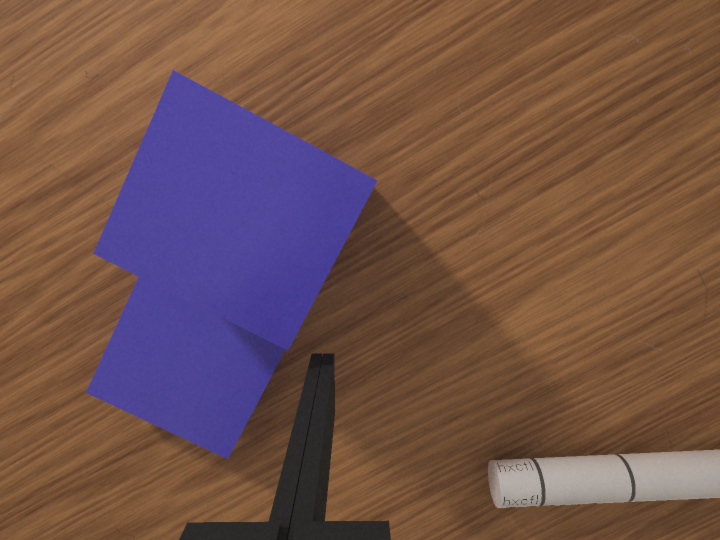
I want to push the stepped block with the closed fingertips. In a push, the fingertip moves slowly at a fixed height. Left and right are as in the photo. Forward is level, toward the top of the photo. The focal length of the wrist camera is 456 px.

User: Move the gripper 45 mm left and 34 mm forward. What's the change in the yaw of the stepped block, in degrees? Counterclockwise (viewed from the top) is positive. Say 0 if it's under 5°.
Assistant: 0

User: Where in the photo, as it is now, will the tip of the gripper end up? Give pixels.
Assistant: (156, 265)
